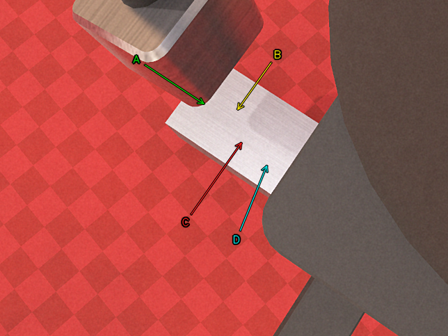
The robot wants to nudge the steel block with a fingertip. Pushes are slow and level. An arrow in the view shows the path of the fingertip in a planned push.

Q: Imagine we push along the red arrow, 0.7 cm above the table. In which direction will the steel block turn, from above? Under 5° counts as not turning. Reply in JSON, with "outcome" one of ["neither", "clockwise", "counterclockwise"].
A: {"outcome": "neither"}
